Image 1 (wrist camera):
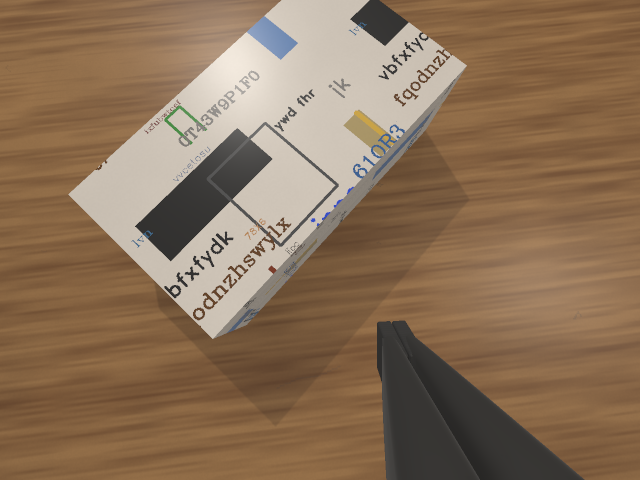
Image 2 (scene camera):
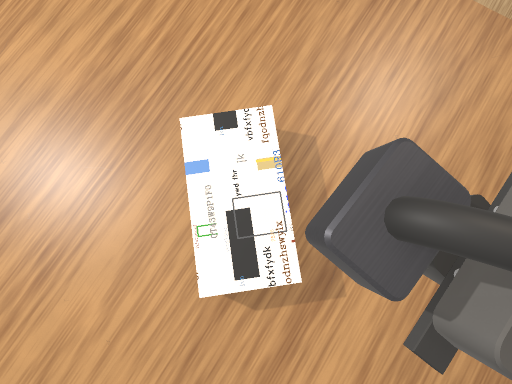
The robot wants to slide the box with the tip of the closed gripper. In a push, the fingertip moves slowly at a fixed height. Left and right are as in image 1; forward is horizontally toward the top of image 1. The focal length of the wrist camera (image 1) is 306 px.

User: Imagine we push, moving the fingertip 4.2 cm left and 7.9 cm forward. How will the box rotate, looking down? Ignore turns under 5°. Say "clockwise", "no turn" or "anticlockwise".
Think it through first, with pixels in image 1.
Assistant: The push goes from [390, 344] to [282, 147].
In image 1, it goes mostly up.
The center of mass is at [283, 155].
The push's line passes through the center of mass.
Pushing up, through the center of mass, slides it with almost no turn.
Answer: no turn
